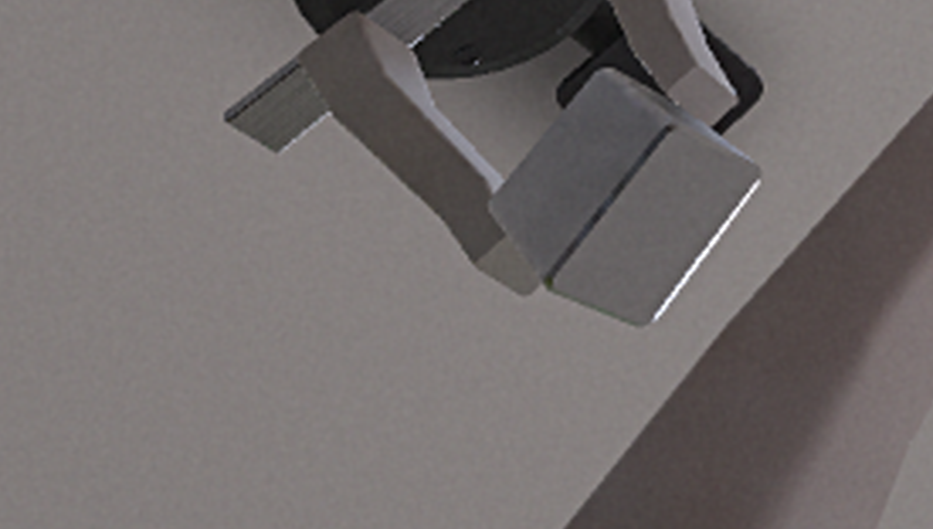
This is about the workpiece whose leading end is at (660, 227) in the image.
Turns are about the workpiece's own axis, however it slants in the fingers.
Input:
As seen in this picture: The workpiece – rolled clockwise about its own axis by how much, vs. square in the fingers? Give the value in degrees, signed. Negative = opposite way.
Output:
-9
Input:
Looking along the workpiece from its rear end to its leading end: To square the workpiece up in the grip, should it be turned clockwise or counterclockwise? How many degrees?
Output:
9° counterclockwise
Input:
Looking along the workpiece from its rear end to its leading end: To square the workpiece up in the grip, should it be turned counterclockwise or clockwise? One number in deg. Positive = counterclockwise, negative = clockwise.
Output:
9
